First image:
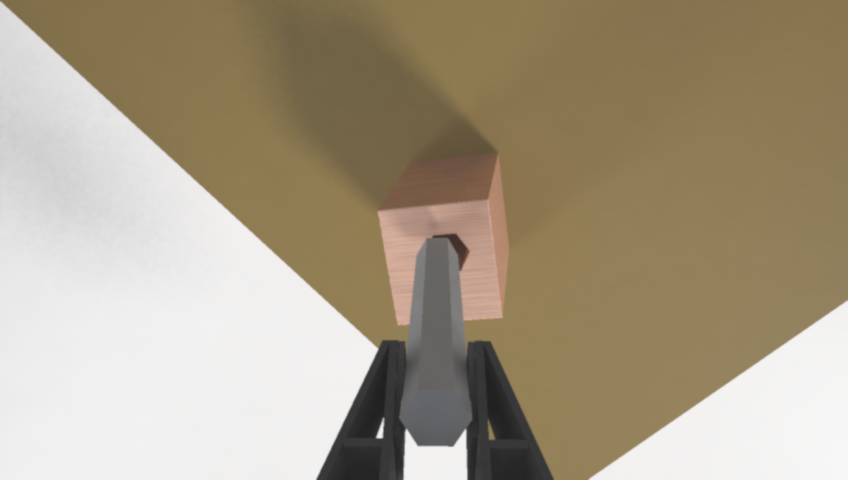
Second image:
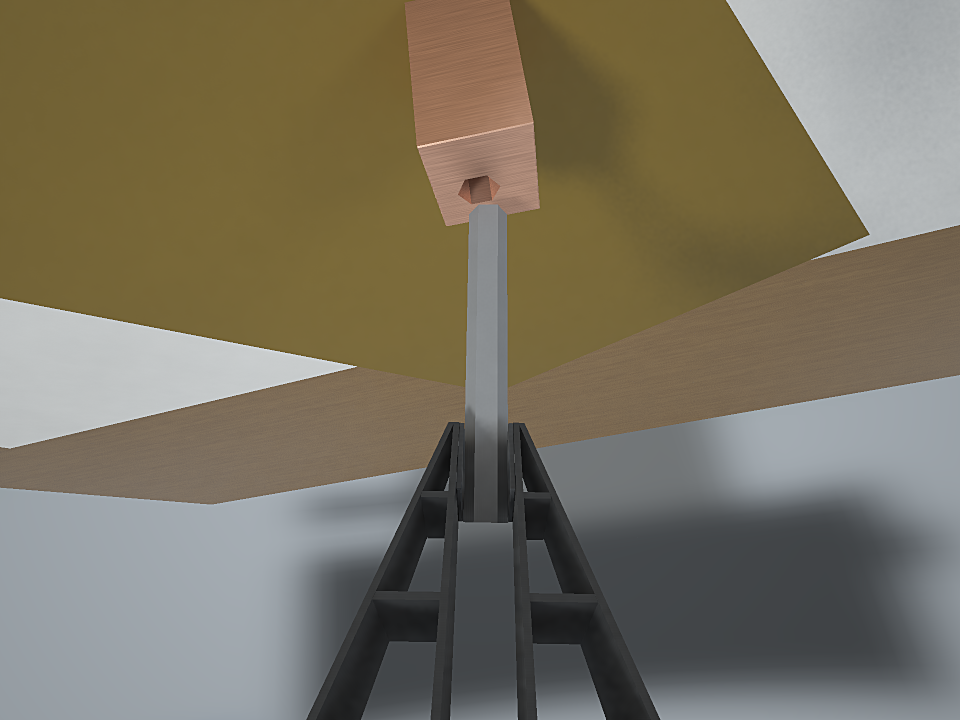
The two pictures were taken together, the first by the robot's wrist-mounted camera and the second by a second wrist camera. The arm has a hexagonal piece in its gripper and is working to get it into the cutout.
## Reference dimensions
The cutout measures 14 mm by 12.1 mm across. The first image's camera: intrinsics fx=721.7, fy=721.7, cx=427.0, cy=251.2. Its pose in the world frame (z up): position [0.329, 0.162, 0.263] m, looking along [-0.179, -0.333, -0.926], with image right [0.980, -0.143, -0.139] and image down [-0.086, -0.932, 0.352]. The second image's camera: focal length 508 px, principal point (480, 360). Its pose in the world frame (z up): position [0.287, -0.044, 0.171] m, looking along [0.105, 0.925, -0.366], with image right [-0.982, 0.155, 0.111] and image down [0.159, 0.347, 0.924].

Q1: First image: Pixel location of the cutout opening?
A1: (447, 253)
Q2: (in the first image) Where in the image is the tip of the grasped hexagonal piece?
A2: (437, 255)
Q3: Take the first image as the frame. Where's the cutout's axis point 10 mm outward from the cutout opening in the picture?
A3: (443, 265)
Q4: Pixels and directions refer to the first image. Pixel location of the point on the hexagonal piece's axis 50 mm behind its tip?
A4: (436, 319)
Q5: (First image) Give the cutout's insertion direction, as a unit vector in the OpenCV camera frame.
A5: [0.14, -0.35, 0.93]
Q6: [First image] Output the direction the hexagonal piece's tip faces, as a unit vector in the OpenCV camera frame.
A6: [0.02, -0.28, 0.96]
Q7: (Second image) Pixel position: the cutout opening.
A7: (478, 190)
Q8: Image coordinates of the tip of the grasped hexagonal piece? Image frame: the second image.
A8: (488, 214)
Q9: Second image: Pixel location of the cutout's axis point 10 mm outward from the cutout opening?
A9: (482, 215)
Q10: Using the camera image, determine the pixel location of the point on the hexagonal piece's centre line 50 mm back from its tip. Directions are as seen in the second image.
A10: (486, 364)
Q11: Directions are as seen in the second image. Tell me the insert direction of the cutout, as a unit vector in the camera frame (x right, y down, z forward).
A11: [-0.11, -0.92, 0.37]
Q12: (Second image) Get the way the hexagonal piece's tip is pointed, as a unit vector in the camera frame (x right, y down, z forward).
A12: [0.01, -0.96, 0.29]
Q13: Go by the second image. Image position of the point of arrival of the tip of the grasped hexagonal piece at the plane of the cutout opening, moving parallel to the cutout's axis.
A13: (485, 194)
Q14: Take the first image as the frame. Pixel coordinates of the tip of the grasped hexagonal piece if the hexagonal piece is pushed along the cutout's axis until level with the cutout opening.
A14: (440, 245)
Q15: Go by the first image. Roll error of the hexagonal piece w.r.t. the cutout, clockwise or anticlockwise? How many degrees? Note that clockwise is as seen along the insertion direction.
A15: Clockwise, 8°
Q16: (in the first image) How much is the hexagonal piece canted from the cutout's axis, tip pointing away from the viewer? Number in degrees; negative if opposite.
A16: 6
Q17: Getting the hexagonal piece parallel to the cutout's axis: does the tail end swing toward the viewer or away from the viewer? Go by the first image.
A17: Away
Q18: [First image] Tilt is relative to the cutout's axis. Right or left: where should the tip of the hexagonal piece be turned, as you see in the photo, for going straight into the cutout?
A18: right
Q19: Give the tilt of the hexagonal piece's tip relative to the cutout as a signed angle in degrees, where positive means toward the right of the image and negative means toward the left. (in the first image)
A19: -5°
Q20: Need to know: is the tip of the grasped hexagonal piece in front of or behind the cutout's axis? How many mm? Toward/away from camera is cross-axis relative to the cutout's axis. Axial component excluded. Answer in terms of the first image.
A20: In front, 1.5 mm
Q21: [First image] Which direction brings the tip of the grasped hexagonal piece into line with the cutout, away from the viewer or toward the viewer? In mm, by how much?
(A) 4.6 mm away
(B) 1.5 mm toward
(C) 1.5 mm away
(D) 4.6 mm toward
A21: C
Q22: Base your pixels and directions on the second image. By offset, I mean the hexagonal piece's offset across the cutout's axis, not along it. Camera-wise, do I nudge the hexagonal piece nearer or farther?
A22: nearer
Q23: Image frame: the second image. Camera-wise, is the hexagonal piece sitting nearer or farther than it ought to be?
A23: farther
